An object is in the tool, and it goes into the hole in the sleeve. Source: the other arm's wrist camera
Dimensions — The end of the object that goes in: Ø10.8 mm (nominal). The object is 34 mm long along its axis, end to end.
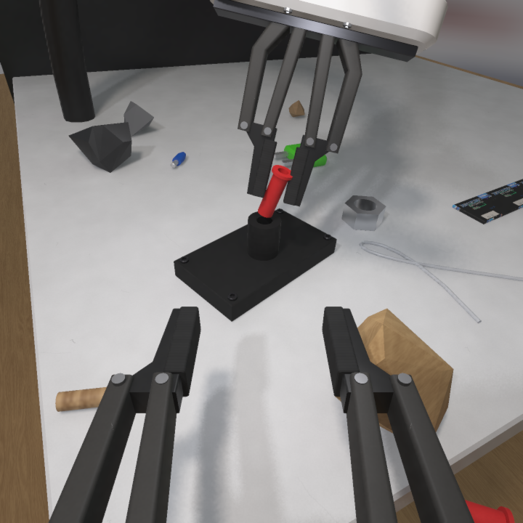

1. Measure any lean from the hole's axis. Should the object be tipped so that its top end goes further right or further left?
left

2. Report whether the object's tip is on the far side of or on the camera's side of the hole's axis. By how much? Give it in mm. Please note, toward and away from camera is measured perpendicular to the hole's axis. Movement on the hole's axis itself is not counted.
0 mm

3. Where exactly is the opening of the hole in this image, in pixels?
[264, 219]

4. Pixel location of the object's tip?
[264, 212]

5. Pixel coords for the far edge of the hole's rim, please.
[264, 215]

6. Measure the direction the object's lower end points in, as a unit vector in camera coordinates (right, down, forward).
[-0.34, 0.71, 0.61]

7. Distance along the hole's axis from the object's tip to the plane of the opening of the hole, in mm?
6 mm

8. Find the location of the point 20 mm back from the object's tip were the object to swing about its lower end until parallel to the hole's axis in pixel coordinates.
[266, 186]

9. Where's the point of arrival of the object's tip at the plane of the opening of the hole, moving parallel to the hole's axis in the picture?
[264, 219]
